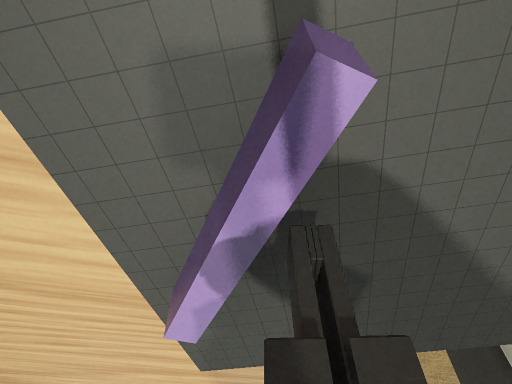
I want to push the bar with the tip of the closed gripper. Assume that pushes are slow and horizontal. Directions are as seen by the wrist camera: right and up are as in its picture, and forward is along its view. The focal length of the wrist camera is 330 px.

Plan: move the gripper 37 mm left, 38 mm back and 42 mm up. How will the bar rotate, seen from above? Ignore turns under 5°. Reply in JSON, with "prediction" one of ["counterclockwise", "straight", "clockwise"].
{"prediction": "counterclockwise"}
